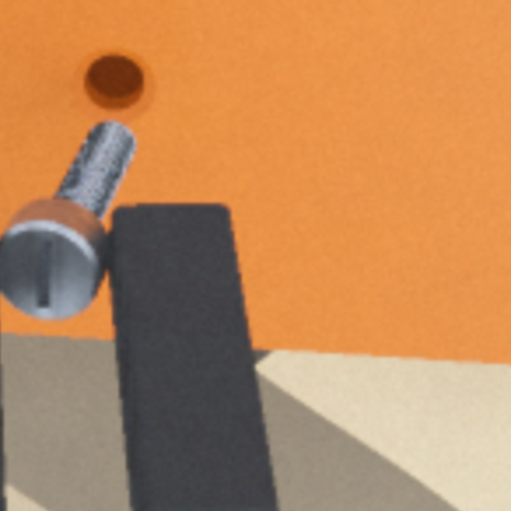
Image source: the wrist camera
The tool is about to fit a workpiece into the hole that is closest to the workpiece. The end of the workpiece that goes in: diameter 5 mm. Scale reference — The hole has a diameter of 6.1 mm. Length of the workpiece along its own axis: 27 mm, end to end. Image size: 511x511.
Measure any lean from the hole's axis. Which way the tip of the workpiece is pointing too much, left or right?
It points too much to the right.

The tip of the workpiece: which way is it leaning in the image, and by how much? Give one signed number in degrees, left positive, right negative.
-9°

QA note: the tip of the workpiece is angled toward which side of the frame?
Right

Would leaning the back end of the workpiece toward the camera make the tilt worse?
No

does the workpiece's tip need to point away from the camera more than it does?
yes

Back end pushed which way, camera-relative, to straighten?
Toward the camera.

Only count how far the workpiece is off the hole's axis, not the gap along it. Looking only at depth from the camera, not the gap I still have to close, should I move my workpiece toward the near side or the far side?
Toward the near side.

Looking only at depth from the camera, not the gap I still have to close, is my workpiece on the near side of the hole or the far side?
It's on the far side.
